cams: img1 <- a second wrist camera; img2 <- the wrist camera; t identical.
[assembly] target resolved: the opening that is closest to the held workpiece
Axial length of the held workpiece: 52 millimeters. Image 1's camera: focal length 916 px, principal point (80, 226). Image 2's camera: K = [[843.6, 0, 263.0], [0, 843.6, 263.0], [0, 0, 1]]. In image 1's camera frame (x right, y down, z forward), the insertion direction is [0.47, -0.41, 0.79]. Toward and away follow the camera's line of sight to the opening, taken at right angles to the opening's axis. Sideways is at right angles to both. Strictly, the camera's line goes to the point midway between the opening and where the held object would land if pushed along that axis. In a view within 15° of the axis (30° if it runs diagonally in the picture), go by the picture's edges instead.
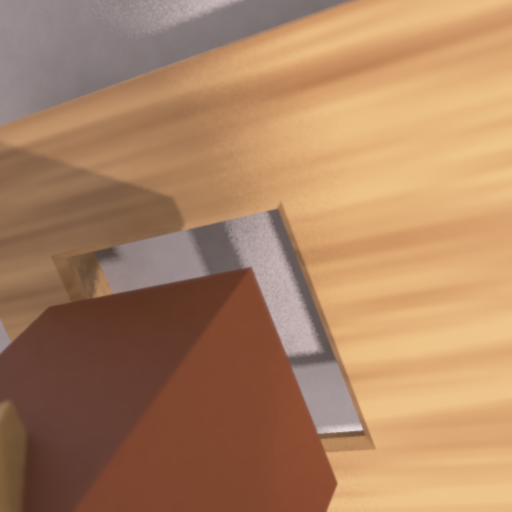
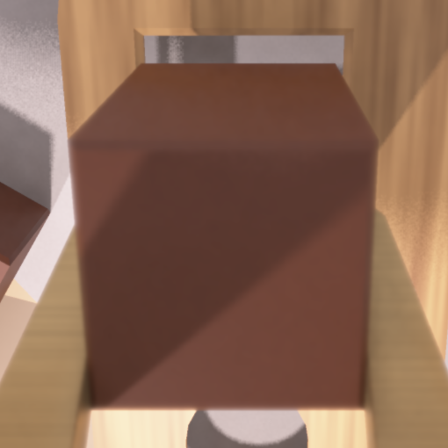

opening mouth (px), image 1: (205, 347)
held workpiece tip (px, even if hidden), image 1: (189, 387)
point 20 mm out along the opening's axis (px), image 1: (142, 435)
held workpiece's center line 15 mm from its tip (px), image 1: (139, 460)
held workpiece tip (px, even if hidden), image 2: (239, 156)
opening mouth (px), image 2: (244, 136)
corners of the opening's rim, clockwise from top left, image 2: (141, 36), (345, 36), (338, 229), (151, 229)
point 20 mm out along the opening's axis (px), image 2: (241, 167)
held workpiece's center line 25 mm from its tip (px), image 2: (234, 204)
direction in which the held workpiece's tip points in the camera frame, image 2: [0.00, -0.36, 0.93]
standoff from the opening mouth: 9.0 mm
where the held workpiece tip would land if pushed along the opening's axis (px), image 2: (240, 143)
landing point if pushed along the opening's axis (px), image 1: (214, 350)
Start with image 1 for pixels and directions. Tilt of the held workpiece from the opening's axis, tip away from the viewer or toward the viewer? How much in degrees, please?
0°
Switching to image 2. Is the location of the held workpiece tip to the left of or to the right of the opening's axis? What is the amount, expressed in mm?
0.6 mm left
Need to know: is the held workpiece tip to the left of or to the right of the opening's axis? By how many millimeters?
0.6 mm left
